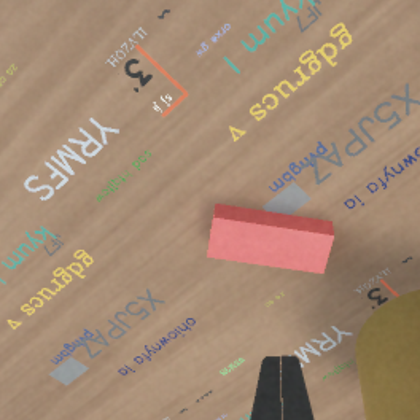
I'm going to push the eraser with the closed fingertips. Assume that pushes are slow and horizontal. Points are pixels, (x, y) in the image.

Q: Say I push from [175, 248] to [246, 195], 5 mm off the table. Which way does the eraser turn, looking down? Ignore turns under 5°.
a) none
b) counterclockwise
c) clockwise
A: c
